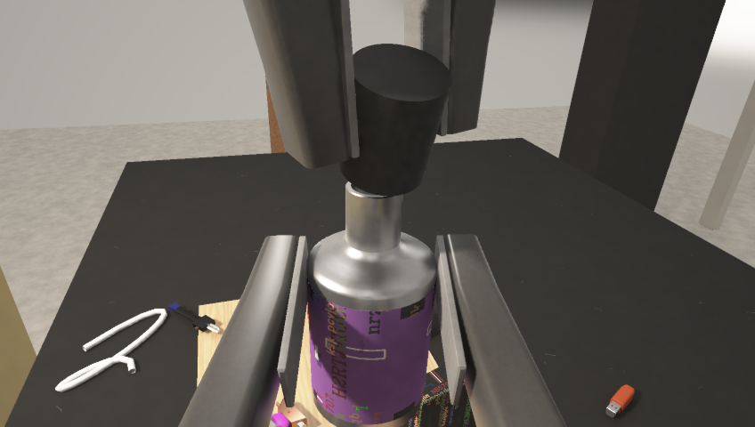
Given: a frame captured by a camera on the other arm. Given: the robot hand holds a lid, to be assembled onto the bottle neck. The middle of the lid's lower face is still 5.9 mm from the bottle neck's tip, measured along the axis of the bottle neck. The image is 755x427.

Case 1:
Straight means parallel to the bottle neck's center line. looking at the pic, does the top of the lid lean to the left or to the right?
right
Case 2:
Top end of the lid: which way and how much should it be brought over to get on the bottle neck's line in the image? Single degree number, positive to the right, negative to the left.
-7°
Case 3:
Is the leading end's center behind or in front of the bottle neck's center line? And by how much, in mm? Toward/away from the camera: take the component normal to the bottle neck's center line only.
in front, 2.3 mm
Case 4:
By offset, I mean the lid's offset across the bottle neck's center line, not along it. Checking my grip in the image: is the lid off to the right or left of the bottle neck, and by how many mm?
Right, 1.6 mm
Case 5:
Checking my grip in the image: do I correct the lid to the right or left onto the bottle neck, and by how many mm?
Left, 1.6 mm
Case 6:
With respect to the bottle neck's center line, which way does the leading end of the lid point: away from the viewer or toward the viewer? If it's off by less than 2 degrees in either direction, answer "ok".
away
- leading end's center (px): (382, 165)
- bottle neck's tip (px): (374, 185)
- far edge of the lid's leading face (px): (384, 139)
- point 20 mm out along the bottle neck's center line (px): (377, 102)
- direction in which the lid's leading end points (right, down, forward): [-0.15, 0.65, 0.74]
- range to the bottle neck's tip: 11.5 cm
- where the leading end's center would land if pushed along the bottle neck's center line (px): (381, 189)
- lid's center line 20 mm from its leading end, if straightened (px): (385, 76)
